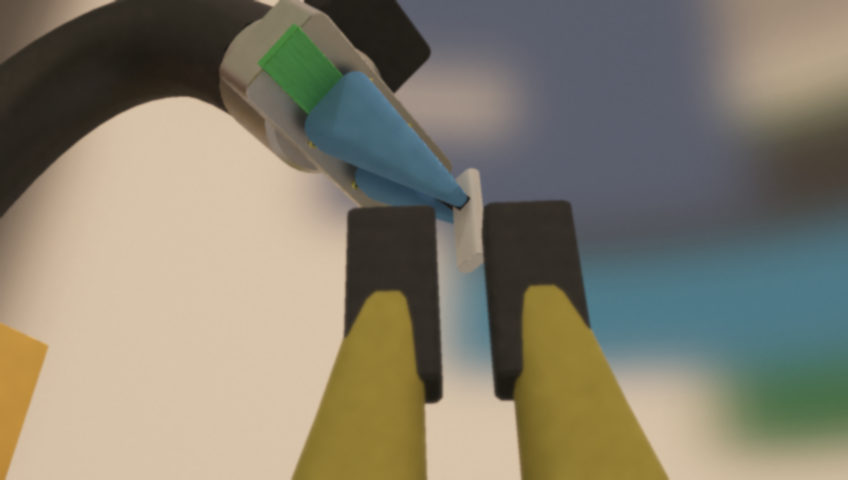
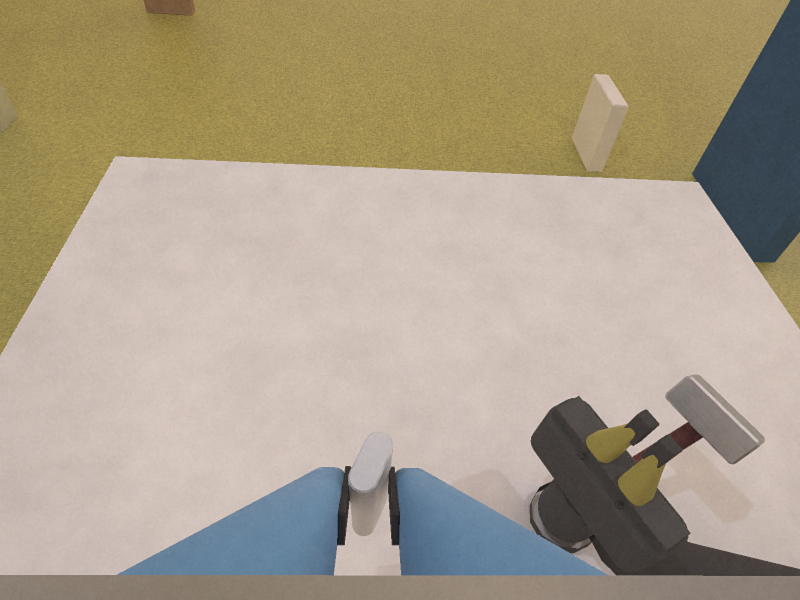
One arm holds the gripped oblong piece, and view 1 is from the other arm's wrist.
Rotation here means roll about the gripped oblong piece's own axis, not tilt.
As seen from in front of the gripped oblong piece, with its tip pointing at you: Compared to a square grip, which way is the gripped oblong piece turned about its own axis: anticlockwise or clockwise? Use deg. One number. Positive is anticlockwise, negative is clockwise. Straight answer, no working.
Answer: 24
